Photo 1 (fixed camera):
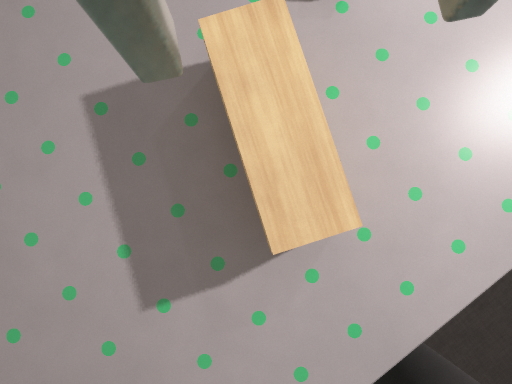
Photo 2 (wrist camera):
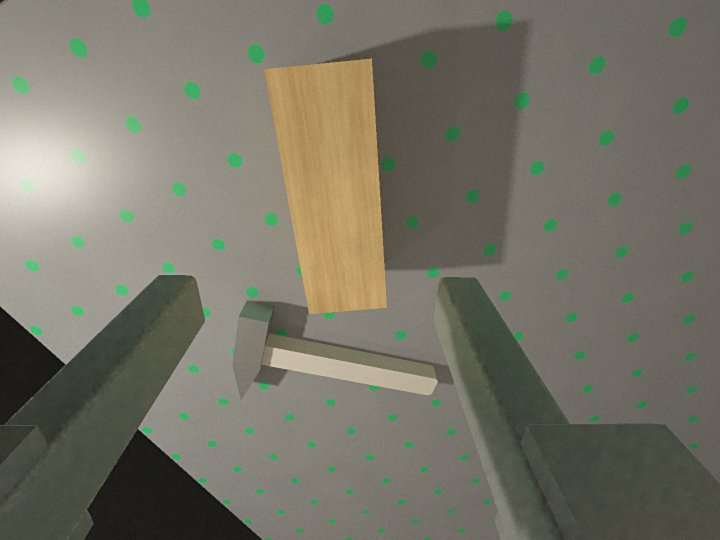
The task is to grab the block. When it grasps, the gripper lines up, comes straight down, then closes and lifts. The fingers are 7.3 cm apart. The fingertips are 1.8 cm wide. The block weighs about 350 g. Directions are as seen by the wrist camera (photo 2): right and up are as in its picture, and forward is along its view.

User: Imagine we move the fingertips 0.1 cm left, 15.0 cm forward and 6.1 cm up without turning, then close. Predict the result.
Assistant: It's held firmly, and lifts cleanly.

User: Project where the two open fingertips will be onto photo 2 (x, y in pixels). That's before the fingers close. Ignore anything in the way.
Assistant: [292, 198] and [391, 200]

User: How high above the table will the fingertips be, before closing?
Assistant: 2.6 cm

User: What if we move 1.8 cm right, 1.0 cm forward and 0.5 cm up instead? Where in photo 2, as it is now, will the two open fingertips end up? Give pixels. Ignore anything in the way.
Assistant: [266, 282] and [480, 284]

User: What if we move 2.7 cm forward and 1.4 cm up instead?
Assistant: [233, 257] and [420, 258]

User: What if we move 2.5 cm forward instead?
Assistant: [231, 293] and [421, 294]

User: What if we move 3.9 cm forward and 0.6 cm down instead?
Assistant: [243, 305] and [415, 306]

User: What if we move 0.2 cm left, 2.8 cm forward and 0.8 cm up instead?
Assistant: [227, 273] and [414, 274]

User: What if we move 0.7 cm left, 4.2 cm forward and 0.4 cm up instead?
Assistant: [230, 281] and [399, 282]

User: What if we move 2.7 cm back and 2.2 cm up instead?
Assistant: [151, 214] and [459, 217]
